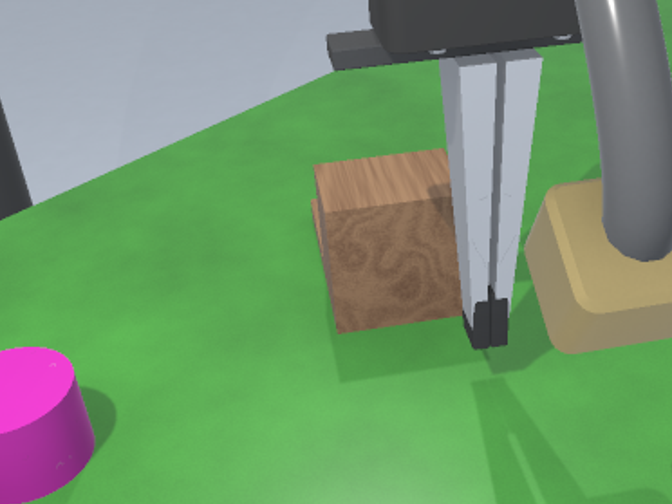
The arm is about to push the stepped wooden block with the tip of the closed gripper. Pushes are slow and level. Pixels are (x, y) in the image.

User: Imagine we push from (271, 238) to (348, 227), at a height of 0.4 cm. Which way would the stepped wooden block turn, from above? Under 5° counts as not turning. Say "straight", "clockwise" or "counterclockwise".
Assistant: clockwise
